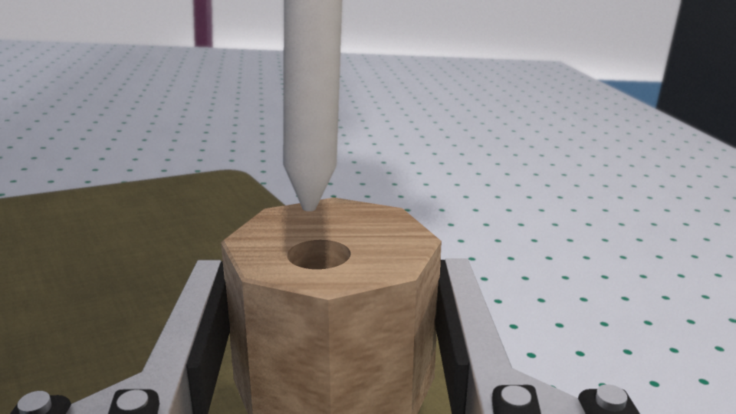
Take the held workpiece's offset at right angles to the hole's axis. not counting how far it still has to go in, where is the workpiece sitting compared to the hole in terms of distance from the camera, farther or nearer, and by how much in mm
nearer, 15.2 mm
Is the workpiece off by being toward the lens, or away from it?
Toward the lens, 15.2 mm.
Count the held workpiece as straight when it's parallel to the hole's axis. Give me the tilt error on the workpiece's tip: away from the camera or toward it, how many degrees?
Toward the camera, 2°
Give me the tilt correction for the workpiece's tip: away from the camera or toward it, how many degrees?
Away from the camera, 2°
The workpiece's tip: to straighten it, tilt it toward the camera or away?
Away, by 2°.
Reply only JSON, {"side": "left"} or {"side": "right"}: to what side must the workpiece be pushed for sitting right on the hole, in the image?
{"side": "right"}
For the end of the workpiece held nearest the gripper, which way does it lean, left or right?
right
